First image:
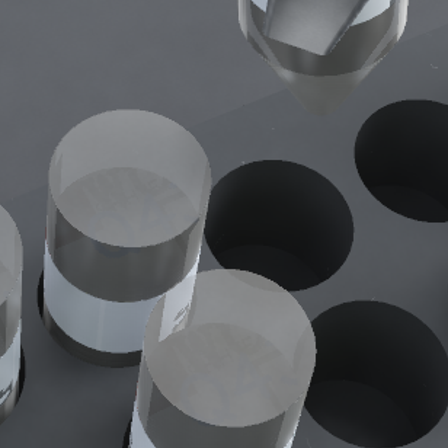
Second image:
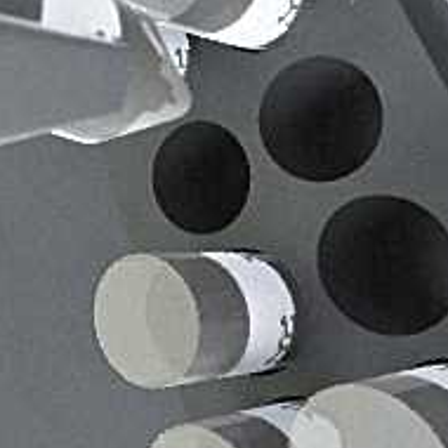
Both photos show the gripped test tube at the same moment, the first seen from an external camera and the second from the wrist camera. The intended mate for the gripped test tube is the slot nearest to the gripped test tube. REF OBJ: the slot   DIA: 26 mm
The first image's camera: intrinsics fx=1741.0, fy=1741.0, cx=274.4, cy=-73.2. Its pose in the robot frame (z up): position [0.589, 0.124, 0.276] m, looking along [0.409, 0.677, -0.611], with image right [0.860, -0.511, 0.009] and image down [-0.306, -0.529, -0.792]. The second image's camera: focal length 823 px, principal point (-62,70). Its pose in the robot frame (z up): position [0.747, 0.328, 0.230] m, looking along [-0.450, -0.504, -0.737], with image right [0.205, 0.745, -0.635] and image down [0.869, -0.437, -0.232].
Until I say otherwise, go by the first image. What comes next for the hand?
Tilt the gripped test tube's back end 8 degrees to the right, pivoting on its tip. Shift the gripped test tube 1.9 mm to the left and 3.3 mm further from the camera. Then slide it straight in.
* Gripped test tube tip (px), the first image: (320,99)
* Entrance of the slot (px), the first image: (278,224)
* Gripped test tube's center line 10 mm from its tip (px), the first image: (321,58)
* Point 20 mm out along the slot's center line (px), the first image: (293,158)
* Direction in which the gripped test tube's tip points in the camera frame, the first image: [0.01, 0.67, 0.74]
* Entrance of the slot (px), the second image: (317,118)
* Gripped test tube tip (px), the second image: (176,101)
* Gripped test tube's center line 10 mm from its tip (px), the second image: (142,87)
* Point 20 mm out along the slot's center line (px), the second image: (263,108)
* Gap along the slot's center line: 41.9 mm
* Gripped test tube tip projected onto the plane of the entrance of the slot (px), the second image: (299,122)
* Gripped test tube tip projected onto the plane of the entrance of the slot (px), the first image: (285,243)
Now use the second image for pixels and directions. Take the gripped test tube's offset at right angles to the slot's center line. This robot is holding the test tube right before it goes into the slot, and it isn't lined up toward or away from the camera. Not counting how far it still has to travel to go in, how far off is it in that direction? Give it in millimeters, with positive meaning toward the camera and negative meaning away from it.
-3.5 mm
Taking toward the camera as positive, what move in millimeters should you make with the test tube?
3.5 mm
